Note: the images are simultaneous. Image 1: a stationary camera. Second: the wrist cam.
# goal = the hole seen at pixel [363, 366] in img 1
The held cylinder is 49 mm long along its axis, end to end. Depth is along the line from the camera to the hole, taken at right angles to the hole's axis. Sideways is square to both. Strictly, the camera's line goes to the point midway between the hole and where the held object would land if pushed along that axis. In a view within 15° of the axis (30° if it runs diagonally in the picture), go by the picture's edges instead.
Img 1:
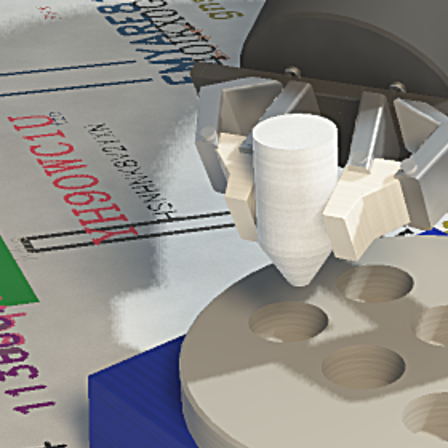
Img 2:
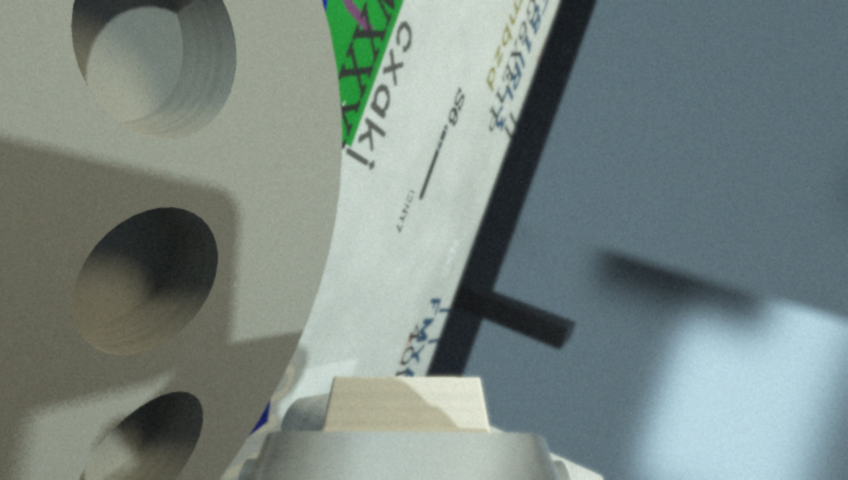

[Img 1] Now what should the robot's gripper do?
Shift the held cylinder 18.4 mm to the right and 9.8 mm nearer to the camera. Then guide it straight in.
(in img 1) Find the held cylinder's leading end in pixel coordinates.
x=299, y=281
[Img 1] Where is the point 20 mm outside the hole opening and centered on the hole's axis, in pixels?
x=362, y=309
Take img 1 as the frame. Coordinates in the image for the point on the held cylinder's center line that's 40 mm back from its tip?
x=295, y=159
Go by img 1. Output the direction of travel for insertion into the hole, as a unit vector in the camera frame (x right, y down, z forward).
[0.06, 0.84, 0.53]
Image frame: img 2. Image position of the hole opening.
x=156, y=281
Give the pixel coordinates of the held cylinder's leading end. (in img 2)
x=292, y=415
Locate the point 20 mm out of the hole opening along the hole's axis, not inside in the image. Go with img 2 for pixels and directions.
x=250, y=324
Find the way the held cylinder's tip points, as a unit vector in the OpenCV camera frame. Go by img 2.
[-0.90, -0.29, 0.33]
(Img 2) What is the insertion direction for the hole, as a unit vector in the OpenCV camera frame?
[-0.90, -0.29, 0.33]
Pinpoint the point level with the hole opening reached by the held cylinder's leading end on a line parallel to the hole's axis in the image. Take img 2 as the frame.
x=190, y=361
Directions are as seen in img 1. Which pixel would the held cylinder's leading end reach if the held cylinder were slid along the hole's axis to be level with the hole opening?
x=302, y=351
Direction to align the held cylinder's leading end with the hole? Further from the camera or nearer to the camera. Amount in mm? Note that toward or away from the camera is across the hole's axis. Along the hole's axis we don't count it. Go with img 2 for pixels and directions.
Nearer, 18.6 mm
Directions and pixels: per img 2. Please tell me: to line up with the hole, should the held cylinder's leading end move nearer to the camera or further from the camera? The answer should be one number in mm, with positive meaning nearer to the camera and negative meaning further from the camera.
18.6
